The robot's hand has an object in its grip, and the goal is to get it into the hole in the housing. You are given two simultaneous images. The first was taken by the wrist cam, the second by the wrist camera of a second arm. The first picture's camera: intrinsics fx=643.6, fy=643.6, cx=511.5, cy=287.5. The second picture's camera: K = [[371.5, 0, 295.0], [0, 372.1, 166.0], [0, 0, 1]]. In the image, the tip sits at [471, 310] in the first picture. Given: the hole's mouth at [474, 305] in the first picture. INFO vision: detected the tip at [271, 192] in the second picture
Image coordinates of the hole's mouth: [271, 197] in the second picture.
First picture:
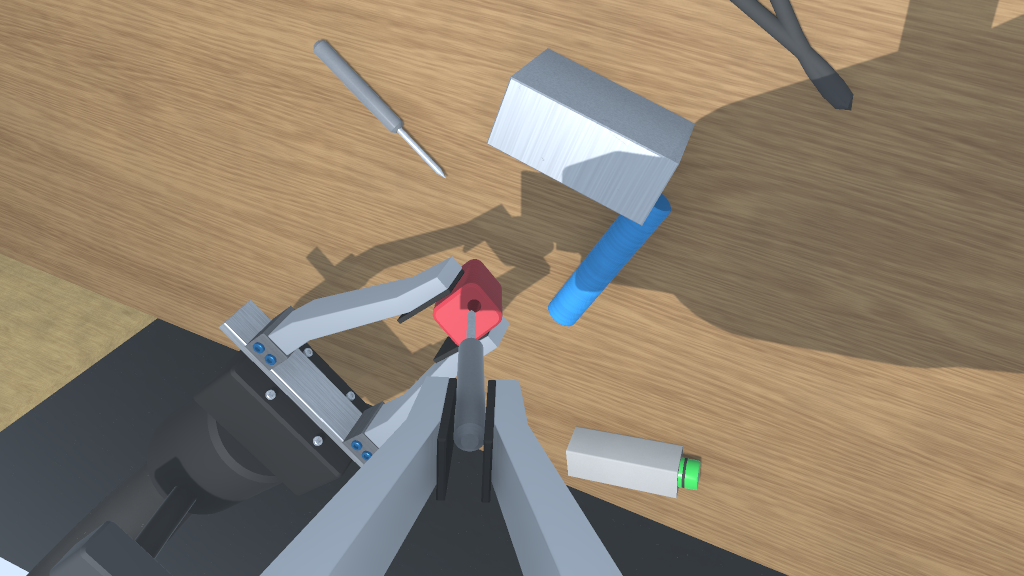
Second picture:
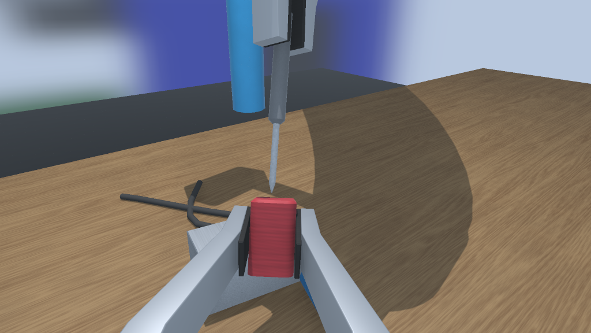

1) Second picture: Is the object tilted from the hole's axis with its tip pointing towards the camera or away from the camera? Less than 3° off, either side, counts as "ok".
ok

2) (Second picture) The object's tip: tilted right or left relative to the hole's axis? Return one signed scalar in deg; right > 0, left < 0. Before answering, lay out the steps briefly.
Tip at [271, 192]
50 mm back along its center line: [278, 96]
If it were straight, that would be at [275, 96]
The difference has a component of 2.5 px right
At about 1.93 px/mm, that's 2.5 / 1.93 = 1.3 mm
Its rear end leans asin(1.3 / 50) = 1° that way, so its tip points left
Answer: -1

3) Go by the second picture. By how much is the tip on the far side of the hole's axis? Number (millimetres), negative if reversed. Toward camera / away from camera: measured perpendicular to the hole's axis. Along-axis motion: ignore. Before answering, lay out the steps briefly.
The second picture: tip at [271, 192], hole at [271, 197]
The first picture: tip at [471, 310], hole at [474, 305]
Let g be the gap along the axis, d the offset away from the second picture's camera, and s the offset to the right in the second picture
s ≈ 0.0 mm
In the second picture it looks 2.7 mm out along the axis: 1.0 g + 0.06 d = 2.7
In the first picture it looks 1.9 mm out along the axis: 0.35 g - 0.69 d + 0.63 s = 1.9
Solving: g = 2.8 mm, d = -1.3 mm
Answer: -1.3

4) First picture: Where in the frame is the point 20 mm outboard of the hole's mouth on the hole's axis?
[472, 324]

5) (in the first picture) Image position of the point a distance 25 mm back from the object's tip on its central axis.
[471, 334]

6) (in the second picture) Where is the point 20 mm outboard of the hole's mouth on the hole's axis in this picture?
[273, 159]

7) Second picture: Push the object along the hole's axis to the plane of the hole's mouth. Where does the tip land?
[271, 198]

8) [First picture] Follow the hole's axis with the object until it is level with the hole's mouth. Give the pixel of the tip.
[471, 308]

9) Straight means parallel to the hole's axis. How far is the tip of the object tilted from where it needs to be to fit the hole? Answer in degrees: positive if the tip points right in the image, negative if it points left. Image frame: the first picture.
-2°

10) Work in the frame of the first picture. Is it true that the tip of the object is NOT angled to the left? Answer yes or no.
no
